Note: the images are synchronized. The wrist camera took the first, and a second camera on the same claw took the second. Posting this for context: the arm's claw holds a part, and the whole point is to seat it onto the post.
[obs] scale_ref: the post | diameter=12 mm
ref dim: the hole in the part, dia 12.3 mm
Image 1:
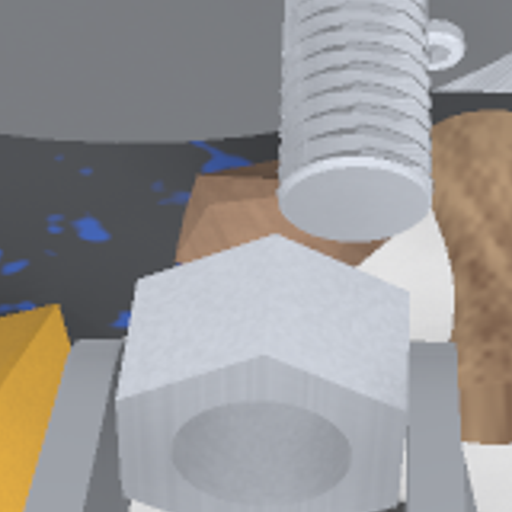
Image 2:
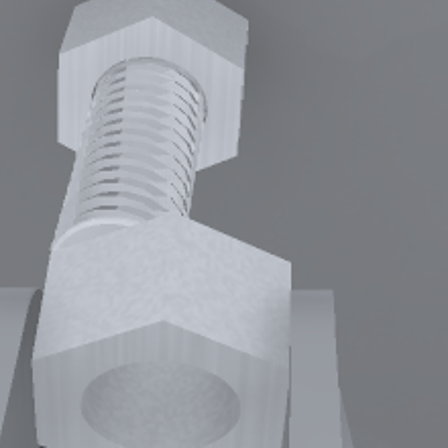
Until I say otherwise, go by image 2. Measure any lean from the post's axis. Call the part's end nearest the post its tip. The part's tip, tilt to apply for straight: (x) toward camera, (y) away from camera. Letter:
y

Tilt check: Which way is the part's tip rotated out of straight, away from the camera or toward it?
The tip is rotated 11° toward the camera.

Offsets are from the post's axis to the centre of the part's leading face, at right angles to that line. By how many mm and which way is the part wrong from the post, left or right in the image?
5.2 mm right

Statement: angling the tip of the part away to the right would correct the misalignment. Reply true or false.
true

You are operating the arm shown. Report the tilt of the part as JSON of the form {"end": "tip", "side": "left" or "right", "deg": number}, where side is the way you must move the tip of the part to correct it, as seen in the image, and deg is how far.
{"end": "tip", "side": "right", "deg": 4}

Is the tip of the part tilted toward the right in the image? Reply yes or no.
no

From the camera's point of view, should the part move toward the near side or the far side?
Toward the far side.
